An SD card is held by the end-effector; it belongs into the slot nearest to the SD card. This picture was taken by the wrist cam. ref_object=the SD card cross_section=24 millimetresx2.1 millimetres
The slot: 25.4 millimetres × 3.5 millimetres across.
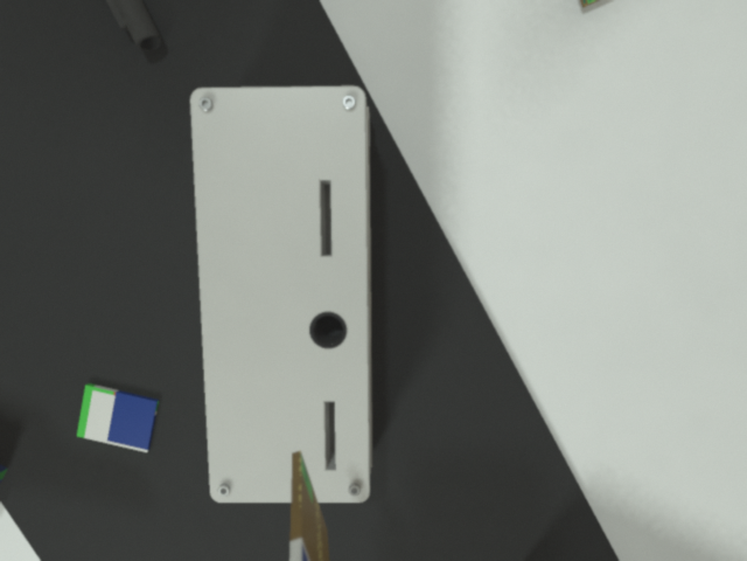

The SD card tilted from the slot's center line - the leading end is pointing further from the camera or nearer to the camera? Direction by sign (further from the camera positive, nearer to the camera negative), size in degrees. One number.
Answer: -5
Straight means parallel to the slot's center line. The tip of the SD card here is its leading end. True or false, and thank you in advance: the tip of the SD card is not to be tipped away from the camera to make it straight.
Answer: False
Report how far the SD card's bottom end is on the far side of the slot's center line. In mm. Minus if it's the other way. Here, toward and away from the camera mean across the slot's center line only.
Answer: -8.8
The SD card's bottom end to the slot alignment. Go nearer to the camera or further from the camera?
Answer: Further
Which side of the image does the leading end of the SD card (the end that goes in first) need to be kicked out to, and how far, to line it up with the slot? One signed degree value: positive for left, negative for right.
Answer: -12°
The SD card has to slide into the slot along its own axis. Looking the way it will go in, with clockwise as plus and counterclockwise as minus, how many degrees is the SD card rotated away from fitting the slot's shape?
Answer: -14°
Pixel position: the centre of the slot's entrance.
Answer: (330, 436)
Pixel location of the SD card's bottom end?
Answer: (310, 492)
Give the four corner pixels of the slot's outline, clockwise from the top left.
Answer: (324, 401), (334, 401), (335, 470), (326, 470)
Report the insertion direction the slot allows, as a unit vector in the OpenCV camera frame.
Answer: [0.01, -0.10, 0.99]
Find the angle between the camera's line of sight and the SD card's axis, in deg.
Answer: 40
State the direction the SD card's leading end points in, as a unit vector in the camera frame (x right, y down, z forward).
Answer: [-0.17, -0.23, 0.96]
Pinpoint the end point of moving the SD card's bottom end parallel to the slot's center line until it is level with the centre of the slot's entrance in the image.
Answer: (331, 412)
